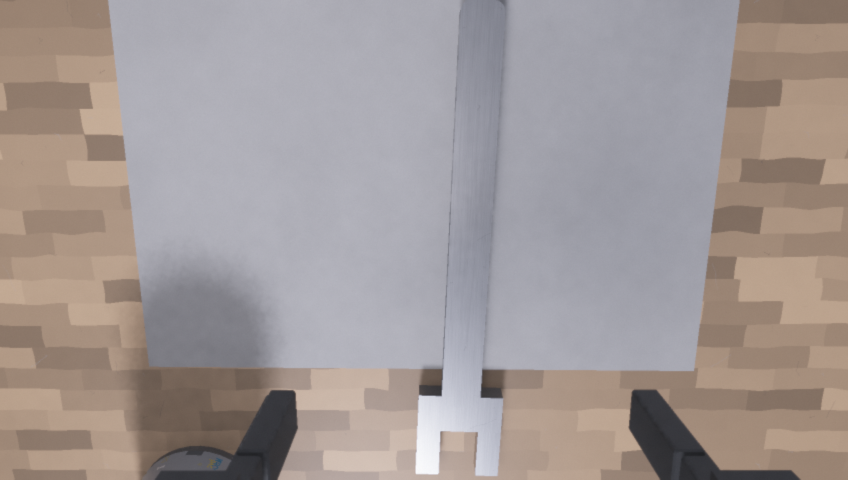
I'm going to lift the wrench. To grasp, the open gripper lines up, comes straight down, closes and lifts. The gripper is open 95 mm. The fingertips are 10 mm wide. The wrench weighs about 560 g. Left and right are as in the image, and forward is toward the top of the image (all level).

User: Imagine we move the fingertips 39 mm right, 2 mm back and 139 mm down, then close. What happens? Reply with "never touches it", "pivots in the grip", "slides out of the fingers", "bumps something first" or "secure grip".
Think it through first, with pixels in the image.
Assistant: Open fingertips: (430, 275) and (613, 275)
Their height above the table: 9 mm
Way in: clear.
The fingers overlap it by 3 mm from their tips.
Width at the pads: 20 mm
Once gripped, the pads press on it head-on.
Weight: about 560 g
Center of mass: (466, 278), 3 mm horizontally from the middle of where it's gripped
The pads can hold that.
Answer: secure grip

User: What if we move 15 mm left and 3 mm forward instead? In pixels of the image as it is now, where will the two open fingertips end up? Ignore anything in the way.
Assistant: (243, 399) and (576, 399)

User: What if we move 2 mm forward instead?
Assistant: (296, 403) and (630, 403)

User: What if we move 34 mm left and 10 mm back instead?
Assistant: (183, 440) and (510, 440)
